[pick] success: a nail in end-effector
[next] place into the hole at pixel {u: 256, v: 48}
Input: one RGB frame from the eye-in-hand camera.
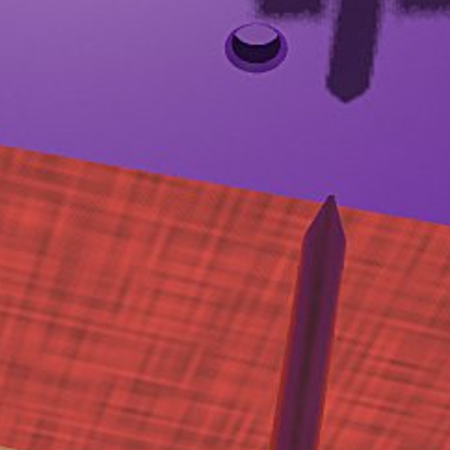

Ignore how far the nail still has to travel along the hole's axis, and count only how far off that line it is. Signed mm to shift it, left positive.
5.8 mm

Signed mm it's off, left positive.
-5.8 mm

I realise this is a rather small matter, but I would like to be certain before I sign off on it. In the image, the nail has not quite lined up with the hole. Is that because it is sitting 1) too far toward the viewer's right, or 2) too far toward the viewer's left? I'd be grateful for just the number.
1

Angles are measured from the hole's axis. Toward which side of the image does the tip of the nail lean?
Right

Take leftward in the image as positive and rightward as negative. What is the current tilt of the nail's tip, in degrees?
-7°

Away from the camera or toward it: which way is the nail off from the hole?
away

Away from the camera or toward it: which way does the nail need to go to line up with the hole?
toward

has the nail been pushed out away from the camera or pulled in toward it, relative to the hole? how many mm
pushed out away from the camera, 8.3 mm
